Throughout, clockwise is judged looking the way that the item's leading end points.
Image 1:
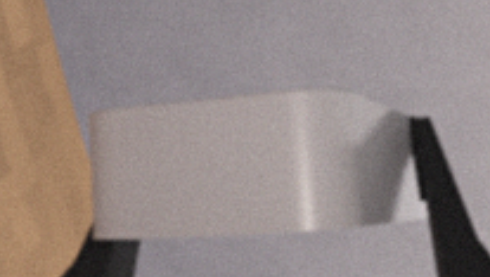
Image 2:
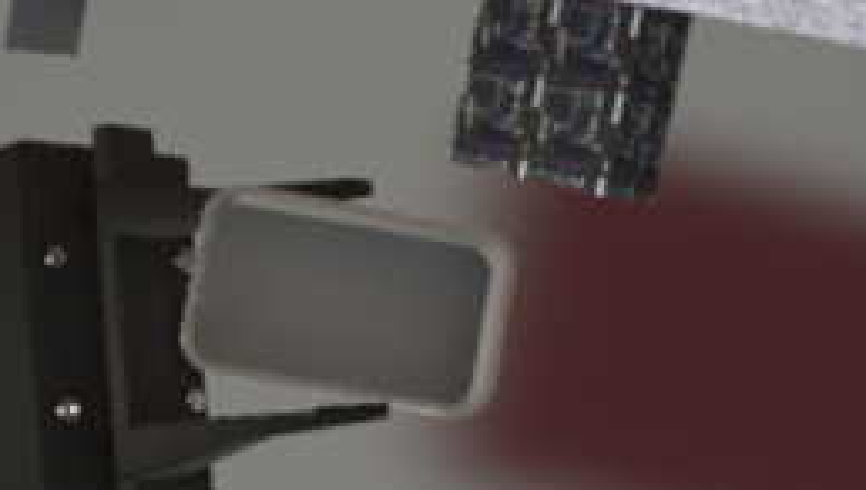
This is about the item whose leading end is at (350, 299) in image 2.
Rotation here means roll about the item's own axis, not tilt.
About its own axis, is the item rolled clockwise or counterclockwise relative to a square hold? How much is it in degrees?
counterclockwise, 14°
